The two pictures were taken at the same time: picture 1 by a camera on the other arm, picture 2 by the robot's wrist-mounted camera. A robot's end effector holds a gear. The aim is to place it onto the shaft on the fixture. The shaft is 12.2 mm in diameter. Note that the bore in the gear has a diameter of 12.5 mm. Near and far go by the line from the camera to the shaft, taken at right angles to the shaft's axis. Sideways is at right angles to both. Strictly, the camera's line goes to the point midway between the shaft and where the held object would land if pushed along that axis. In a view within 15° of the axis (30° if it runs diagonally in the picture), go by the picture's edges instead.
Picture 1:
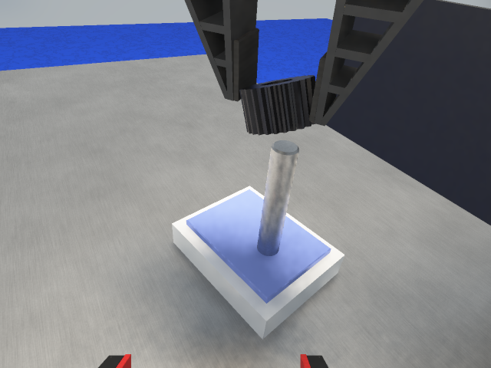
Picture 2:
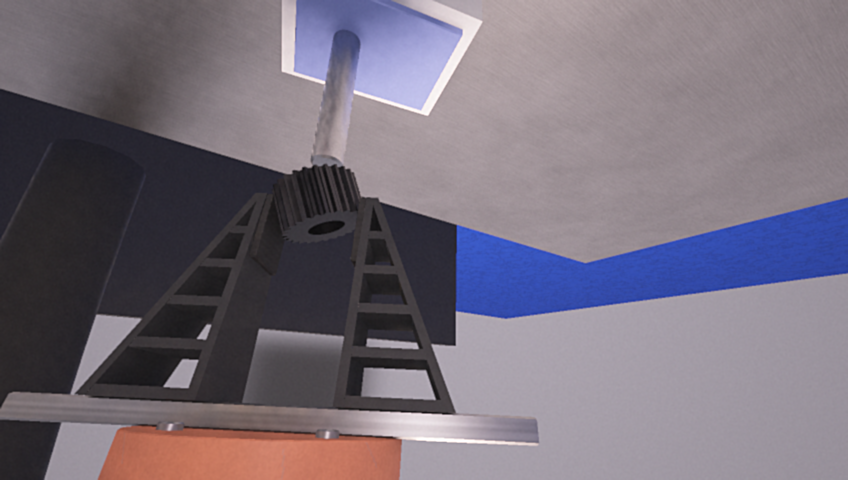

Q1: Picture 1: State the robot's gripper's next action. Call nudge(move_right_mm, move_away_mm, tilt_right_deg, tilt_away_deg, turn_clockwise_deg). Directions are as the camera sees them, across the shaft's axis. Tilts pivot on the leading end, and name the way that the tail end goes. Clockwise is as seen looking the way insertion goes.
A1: nudge(2.6, 8.0, 17, -13, 0)

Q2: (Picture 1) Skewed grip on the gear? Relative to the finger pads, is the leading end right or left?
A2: right

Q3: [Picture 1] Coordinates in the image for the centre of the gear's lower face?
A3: (282, 125)

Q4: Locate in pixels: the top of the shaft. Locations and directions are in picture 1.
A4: (285, 146)

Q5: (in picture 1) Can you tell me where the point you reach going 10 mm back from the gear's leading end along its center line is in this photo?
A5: (278, 99)

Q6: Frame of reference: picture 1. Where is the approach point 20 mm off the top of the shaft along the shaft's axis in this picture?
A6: (293, 101)

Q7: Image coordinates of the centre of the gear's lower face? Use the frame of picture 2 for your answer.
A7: (315, 184)

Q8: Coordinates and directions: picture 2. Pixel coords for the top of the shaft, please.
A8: (326, 165)

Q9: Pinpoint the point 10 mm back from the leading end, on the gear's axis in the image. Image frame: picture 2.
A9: (322, 211)

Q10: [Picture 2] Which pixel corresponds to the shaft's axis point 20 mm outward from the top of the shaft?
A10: (318, 212)

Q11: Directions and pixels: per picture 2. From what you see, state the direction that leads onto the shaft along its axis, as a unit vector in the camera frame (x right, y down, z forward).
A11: [0.04, -0.93, 0.35]

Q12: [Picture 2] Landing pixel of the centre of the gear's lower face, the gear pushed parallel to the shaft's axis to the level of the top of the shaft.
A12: (320, 152)

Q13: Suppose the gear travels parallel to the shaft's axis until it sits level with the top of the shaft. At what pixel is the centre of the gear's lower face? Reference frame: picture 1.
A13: (277, 154)
